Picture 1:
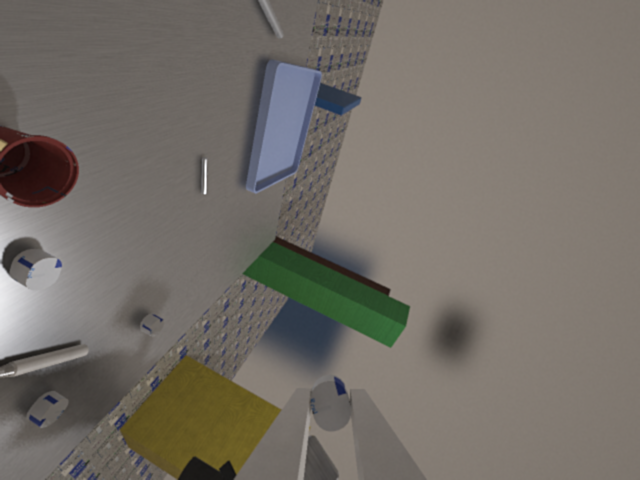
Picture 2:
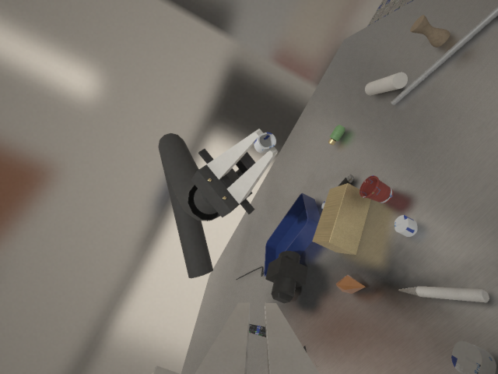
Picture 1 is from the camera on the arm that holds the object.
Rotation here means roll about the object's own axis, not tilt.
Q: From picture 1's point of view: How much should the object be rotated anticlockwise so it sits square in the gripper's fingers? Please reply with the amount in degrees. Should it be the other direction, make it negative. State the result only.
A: -16
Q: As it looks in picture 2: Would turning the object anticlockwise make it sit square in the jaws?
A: Yes
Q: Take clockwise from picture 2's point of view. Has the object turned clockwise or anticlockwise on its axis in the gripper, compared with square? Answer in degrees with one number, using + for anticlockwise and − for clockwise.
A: -16
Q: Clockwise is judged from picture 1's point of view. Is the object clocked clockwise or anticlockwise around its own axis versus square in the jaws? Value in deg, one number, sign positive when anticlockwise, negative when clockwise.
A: 16
